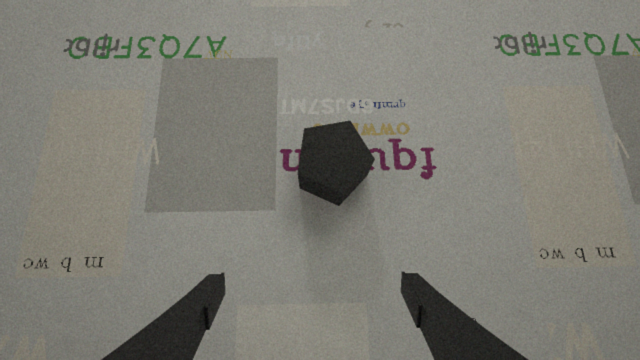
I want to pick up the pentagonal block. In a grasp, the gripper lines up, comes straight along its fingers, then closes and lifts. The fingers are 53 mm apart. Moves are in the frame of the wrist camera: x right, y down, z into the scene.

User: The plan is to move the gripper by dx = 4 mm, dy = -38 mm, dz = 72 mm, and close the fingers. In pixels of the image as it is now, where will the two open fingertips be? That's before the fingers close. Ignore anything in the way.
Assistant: (270, 165) and (376, 165)

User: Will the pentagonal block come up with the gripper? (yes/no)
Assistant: yes
